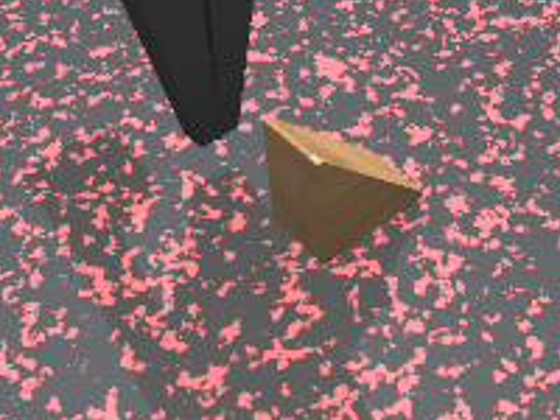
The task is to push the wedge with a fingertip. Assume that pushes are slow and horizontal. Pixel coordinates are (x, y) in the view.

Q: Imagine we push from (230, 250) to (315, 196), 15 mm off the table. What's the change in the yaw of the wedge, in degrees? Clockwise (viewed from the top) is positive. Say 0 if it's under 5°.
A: 0
